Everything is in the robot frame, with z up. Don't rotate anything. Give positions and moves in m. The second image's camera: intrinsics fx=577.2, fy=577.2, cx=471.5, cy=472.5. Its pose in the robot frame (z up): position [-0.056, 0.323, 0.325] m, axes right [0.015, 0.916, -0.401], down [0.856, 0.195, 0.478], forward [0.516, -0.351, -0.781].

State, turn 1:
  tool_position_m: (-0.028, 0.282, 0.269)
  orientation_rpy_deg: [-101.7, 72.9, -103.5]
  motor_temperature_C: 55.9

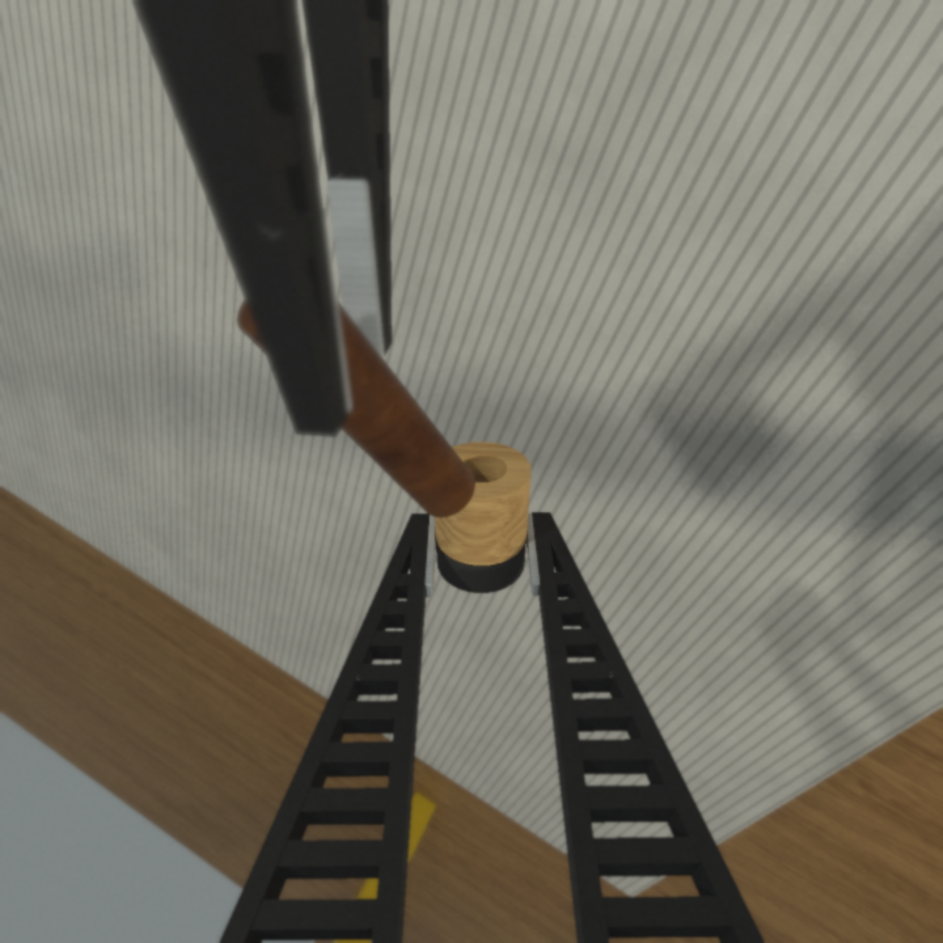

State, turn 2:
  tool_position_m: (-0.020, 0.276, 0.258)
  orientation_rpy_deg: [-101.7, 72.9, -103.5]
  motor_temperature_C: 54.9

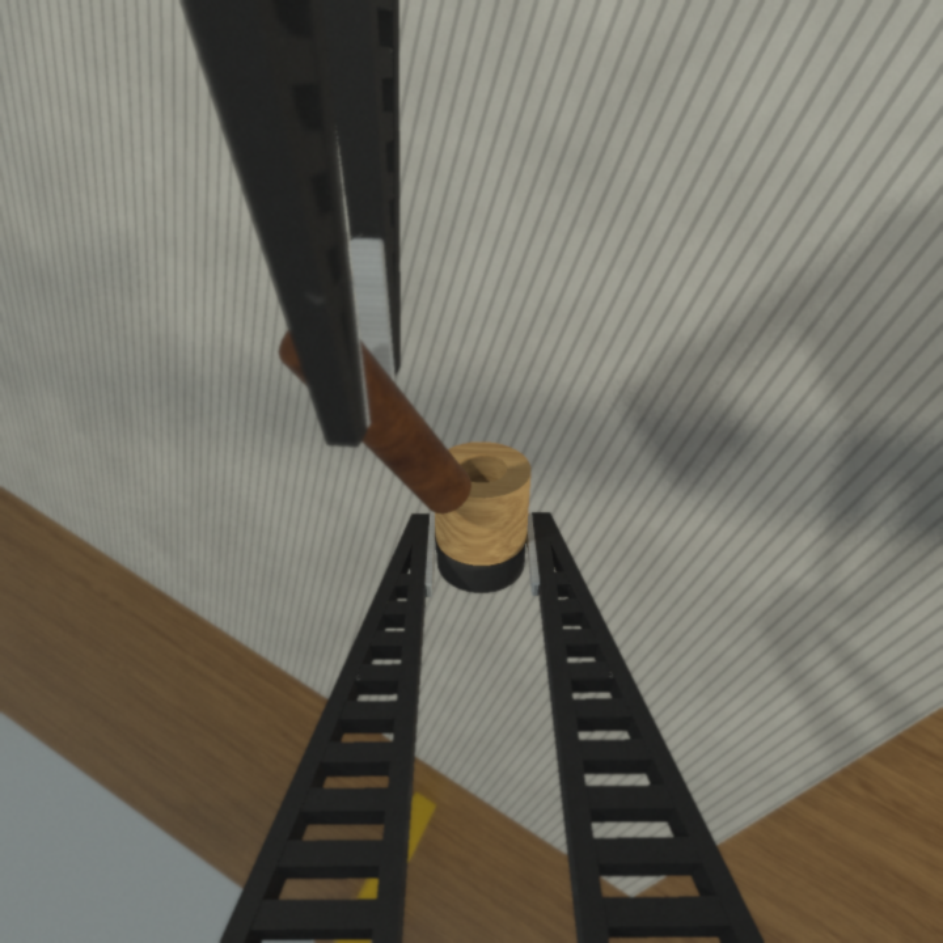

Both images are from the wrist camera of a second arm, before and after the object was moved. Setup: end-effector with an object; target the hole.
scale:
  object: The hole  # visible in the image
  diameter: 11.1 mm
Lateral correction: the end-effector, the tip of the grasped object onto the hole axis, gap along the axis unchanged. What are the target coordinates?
(-0.021, 0.277, 0.243)
